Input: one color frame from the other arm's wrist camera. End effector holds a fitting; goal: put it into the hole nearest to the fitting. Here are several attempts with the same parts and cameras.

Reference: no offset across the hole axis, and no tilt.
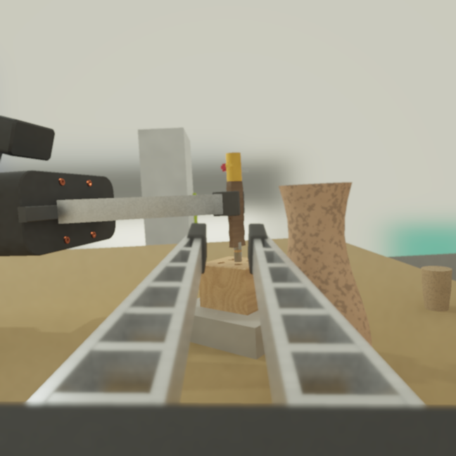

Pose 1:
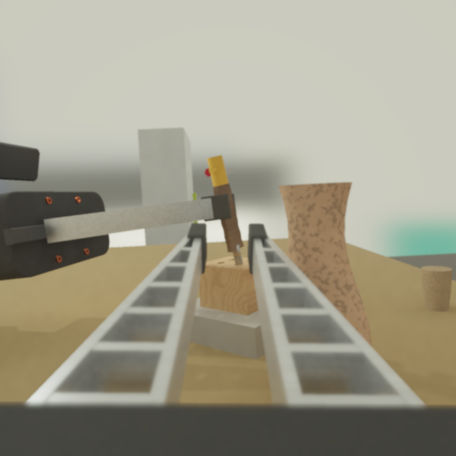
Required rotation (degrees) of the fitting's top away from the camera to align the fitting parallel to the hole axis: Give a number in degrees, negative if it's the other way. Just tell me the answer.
4

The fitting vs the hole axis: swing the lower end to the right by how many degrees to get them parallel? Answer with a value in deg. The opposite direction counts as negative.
-10

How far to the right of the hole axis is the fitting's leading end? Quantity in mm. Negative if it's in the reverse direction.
1
